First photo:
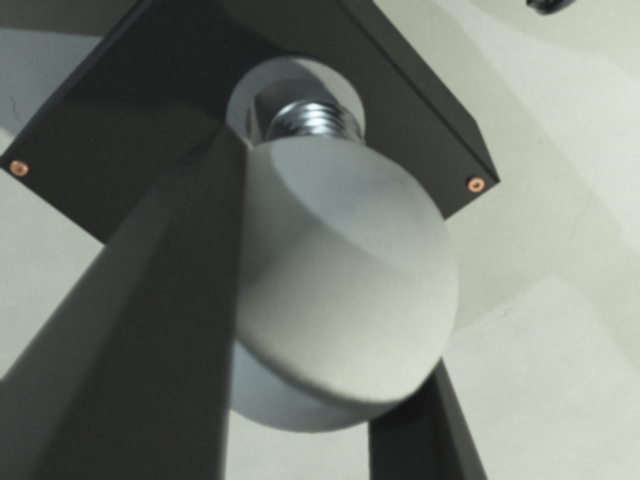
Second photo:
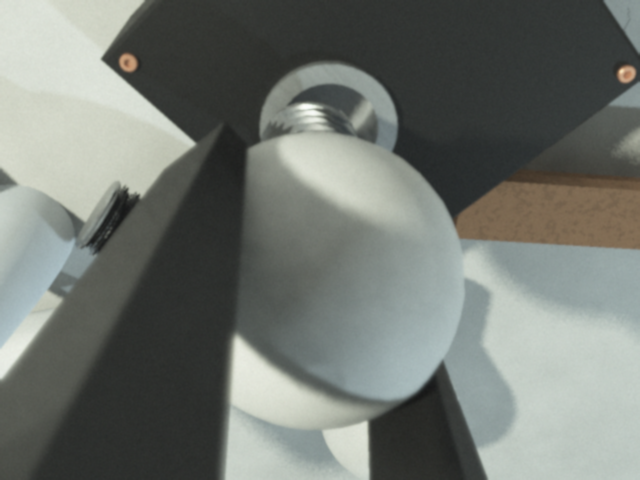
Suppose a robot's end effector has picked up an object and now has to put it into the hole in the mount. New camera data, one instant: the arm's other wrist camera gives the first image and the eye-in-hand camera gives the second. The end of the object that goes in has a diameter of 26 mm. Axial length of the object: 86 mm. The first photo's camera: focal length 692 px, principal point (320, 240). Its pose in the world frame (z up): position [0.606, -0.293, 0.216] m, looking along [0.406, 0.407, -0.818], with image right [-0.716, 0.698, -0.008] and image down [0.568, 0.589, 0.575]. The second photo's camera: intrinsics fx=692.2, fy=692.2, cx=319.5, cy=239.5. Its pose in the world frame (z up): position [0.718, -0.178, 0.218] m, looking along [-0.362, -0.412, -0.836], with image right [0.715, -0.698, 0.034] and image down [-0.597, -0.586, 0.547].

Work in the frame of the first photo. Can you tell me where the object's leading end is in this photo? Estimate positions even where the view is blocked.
(315, 141)
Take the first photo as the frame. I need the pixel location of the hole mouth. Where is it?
(295, 126)
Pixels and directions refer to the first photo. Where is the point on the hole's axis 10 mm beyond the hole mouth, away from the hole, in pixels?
(294, 143)
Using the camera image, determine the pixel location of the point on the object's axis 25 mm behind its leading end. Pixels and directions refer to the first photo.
(313, 191)
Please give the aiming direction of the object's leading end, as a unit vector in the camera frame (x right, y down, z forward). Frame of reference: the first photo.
[0.01, -0.58, 0.82]
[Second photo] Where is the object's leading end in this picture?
(309, 145)
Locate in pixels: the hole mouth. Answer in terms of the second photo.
(328, 131)
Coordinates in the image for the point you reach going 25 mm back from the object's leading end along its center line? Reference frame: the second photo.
(312, 192)
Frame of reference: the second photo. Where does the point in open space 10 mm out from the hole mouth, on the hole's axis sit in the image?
(330, 147)
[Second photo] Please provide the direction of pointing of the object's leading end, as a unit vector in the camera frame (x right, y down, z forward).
[-0.03, -0.55, 0.84]
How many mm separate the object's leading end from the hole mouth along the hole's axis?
9 mm
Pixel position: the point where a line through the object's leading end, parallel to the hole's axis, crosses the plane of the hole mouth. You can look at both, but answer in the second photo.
(309, 131)
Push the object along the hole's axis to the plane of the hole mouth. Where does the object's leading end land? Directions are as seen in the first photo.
(315, 126)
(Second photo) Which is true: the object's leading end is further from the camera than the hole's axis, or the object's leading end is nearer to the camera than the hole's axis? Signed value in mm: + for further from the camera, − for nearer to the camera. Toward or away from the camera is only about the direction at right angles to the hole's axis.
0
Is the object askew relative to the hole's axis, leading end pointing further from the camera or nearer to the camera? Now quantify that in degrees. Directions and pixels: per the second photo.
0°
